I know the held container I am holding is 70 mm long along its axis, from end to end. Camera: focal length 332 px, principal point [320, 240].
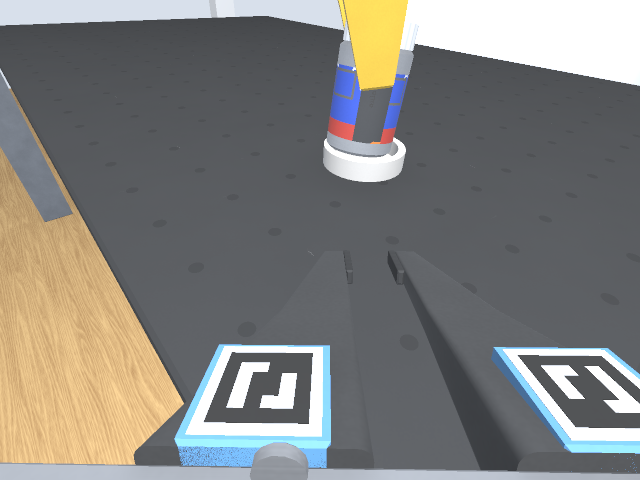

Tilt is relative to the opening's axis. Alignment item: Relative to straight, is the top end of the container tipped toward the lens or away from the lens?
The top end is tipped 8° away from the lens.
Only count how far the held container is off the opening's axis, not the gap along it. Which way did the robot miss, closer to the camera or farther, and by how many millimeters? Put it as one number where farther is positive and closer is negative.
-14.6 mm
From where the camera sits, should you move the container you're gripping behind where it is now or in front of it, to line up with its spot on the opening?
Behind
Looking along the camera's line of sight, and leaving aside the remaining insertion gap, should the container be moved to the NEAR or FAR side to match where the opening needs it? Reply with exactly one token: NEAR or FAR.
FAR
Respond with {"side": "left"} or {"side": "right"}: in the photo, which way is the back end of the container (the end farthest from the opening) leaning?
{"side": "right"}
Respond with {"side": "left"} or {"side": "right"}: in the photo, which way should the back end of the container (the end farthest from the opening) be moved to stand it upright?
{"side": "left"}
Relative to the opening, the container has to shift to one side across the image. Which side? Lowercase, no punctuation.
right
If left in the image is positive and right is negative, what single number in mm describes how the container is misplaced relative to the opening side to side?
+4.3 mm
